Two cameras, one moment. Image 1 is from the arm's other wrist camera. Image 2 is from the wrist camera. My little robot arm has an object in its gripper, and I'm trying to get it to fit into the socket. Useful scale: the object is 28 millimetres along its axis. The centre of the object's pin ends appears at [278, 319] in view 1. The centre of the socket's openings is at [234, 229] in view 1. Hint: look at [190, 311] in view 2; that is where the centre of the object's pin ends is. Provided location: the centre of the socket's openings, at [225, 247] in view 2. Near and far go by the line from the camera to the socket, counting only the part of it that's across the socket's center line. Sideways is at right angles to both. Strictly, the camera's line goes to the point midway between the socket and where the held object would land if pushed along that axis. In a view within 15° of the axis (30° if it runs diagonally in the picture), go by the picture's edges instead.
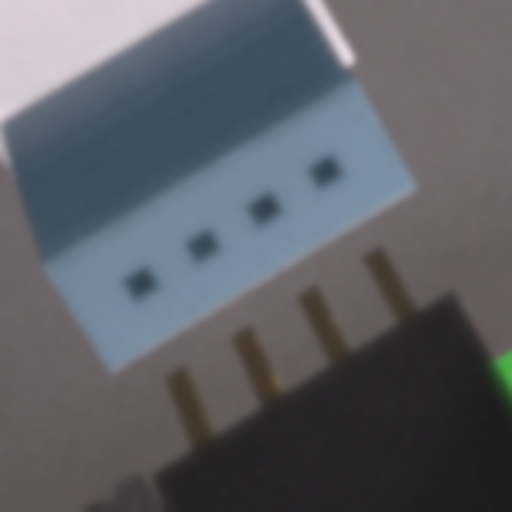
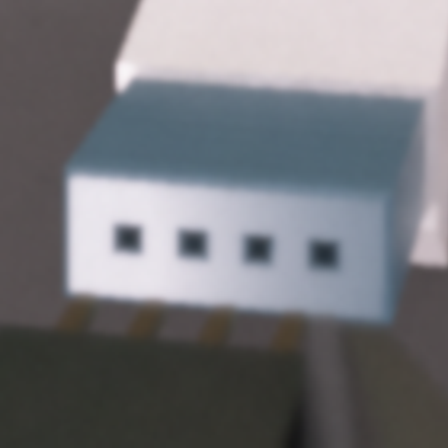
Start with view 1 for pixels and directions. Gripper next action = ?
It's lined up and straight, so push it straight in.
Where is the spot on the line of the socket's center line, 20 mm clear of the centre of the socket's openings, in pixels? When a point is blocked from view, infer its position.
[334, 443]
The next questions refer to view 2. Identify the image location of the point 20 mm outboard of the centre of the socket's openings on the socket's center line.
[147, 402]
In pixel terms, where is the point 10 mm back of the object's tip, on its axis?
[149, 393]
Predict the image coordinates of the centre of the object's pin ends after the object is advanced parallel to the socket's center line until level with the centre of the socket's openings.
[223, 246]
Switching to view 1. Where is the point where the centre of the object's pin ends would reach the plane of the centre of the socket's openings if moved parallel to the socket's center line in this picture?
[236, 229]
